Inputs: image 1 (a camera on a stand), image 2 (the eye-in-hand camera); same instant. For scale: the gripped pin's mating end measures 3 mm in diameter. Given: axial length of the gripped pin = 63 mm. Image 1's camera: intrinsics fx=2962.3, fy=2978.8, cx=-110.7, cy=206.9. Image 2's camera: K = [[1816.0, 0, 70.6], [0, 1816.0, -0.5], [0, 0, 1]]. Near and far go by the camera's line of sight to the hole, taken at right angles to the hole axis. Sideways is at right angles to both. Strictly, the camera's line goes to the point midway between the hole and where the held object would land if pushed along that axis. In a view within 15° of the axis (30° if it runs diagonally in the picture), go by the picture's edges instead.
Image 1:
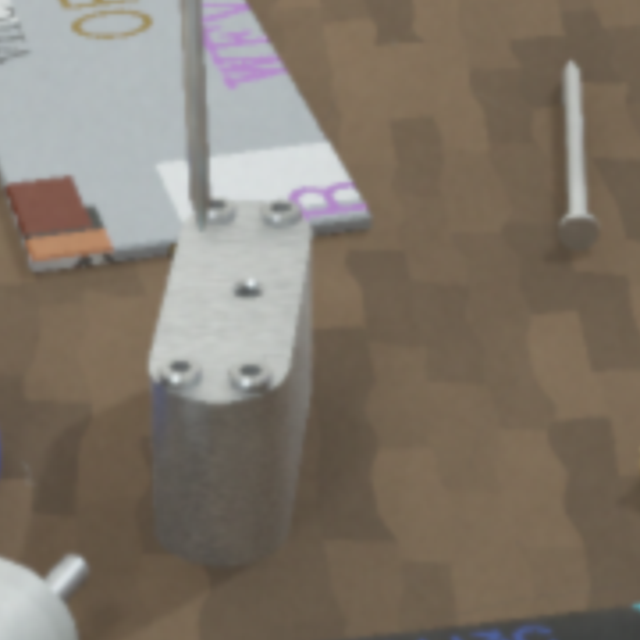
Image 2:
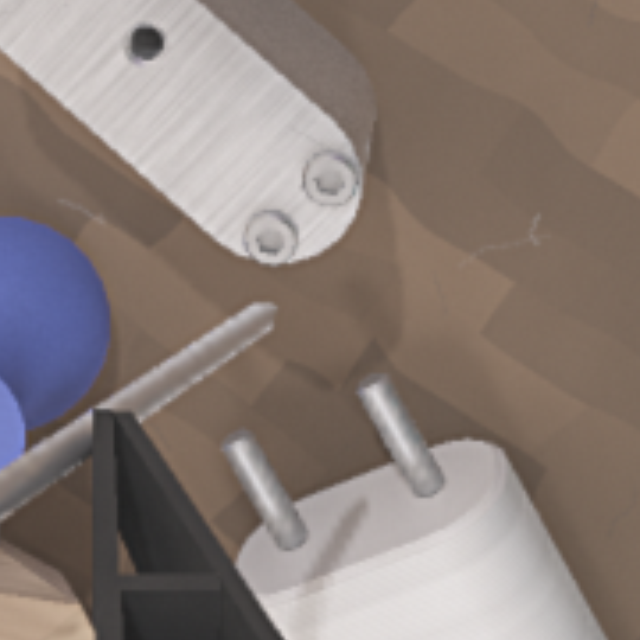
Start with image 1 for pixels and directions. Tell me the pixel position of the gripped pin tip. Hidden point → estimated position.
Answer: [201, 231]
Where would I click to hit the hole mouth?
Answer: [247, 289]
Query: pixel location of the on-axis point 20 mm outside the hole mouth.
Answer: [246, 168]
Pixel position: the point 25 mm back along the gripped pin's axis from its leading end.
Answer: [193, 47]
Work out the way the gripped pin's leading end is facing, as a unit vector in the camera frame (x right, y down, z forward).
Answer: [0.07, 0.98, 0.21]
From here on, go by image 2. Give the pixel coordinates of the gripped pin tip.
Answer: [275, 307]
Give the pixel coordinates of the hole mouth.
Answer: [145, 44]
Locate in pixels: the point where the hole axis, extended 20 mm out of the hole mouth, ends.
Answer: [110, 99]
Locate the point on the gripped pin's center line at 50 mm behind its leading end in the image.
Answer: [37, 469]
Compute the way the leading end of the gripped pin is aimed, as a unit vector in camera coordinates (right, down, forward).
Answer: [0.45, -0.09, 0.89]
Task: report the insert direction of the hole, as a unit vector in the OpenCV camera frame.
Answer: [0.21, -0.25, 0.95]
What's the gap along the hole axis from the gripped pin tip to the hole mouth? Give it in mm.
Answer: 24.0 mm
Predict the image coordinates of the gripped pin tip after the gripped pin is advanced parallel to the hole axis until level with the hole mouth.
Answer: [298, 219]
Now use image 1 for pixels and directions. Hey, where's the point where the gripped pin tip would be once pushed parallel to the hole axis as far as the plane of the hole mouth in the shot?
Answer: [204, 382]
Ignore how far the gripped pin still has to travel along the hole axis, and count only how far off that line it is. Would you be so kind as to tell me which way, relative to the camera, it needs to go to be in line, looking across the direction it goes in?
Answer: Away from the camera
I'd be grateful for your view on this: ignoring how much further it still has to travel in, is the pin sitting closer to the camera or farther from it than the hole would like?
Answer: closer
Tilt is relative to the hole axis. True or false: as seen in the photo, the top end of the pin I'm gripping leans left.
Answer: True
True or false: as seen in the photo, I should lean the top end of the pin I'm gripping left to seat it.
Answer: False
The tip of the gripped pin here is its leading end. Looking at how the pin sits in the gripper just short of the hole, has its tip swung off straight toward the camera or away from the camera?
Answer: Its tip has swung 17° toward the camera.
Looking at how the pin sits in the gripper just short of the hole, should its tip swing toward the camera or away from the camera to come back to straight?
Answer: Its tip should swing 17° away from the camera.
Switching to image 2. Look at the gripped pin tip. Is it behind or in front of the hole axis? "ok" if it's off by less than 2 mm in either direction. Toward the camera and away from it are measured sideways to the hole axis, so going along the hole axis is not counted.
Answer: Behind
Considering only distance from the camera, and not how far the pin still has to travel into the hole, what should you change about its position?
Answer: Move it closer to the camera
